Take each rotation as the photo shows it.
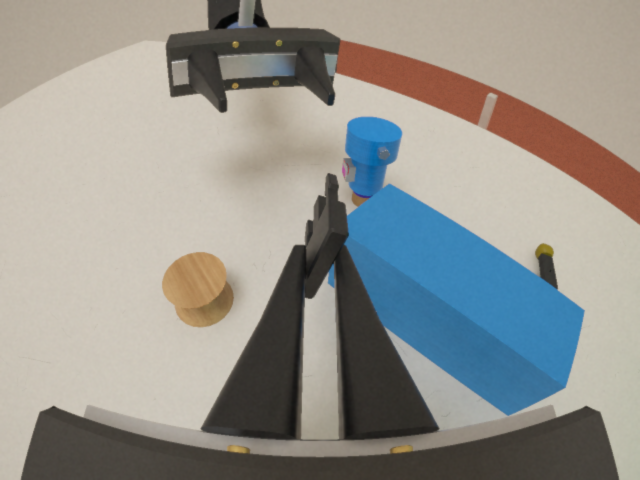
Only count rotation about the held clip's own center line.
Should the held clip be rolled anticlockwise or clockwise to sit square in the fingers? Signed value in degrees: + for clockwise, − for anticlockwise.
-20
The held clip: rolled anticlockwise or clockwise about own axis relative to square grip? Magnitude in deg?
clockwise, 20°
